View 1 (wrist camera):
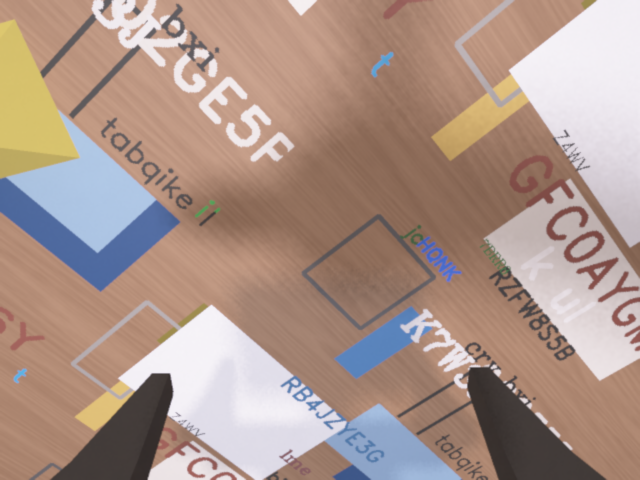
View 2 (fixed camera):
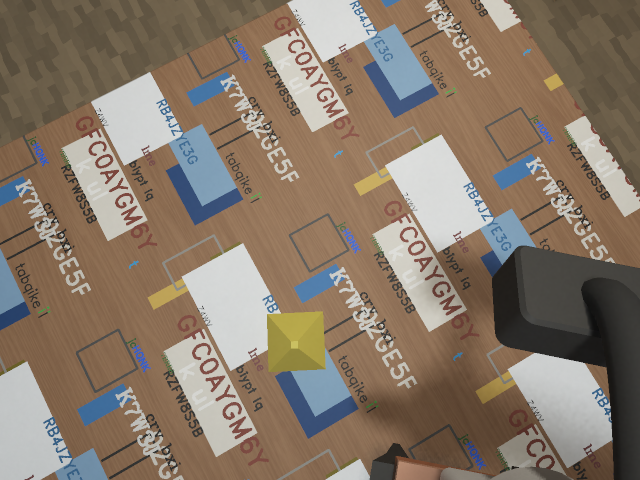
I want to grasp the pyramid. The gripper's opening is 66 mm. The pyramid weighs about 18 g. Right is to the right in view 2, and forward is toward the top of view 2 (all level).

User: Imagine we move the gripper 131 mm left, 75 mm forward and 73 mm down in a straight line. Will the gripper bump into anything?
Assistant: Yes
